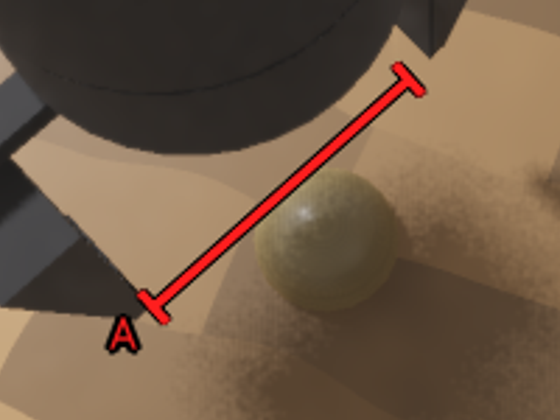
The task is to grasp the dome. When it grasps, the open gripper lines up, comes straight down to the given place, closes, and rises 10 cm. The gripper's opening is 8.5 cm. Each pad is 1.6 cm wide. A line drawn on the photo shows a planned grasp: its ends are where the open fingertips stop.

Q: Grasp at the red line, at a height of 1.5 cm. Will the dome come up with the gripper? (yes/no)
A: no
